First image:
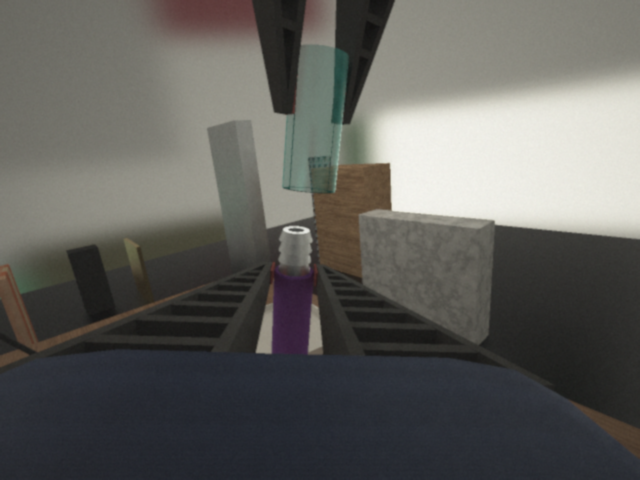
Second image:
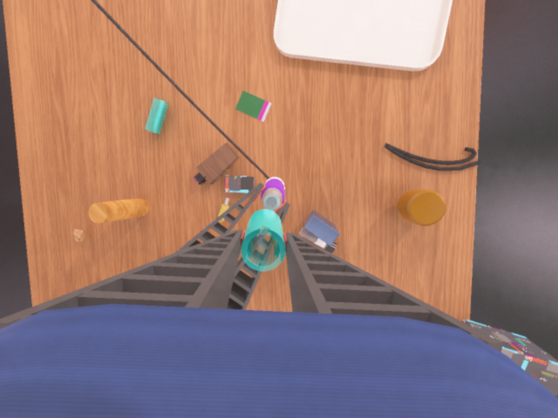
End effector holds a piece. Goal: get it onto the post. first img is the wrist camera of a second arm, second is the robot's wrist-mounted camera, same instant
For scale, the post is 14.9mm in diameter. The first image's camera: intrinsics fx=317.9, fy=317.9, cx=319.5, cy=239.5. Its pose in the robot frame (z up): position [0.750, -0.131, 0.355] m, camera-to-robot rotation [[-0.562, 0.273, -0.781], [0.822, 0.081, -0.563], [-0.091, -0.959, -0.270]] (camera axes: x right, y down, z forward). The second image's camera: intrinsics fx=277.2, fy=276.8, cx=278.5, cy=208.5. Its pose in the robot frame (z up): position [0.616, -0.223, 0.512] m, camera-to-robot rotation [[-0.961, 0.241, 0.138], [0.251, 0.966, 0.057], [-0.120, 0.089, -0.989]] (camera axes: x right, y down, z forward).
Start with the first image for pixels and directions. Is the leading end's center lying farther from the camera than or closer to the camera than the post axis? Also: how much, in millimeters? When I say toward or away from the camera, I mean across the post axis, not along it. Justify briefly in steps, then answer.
Leading end at (308, 189), post at (296, 229)
Gap along the axis ≈ 19.6 mm
Pushed straight on, it lands at (305, 237)
Its miss has a component of 7.2 px closer to the camera
Scale that way ≈ 0.66 px/mm
Offset = 7.2 / 0.66 = 10.9 mm
Answer: Closer, 10.9 mm
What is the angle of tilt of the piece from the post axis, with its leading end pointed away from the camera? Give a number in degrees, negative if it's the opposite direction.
-3
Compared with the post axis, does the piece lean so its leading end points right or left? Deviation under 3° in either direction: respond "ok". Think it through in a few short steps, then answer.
Leading end at (308, 189)
30 mm back along its center line: (315, 107)
If it were straight, that would be at (313, 107)
The difference has a component of 1.7 px right
At about 2.74 px/mm, that's 1.7 / 2.74 = 0.6 mm
Its tail end leans asin(0.6 / 30) = 1° that way, so its leading end points left
Answer: ok
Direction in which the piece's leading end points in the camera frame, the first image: [-0.09, 0.97, 0.25]
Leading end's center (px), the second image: (264, 225)
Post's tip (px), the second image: (271, 201)
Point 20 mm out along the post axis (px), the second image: (270, 208)
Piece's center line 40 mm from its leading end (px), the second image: (263, 245)
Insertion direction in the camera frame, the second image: [0.01, -0.21, 0.98]
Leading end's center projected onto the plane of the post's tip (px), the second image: (266, 217)
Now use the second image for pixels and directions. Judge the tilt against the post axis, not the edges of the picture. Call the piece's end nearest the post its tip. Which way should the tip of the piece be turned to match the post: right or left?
Right
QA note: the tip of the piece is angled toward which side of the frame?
Left
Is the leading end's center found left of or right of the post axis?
Left
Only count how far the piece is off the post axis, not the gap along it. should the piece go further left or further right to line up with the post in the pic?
further right
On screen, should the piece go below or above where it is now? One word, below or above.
above
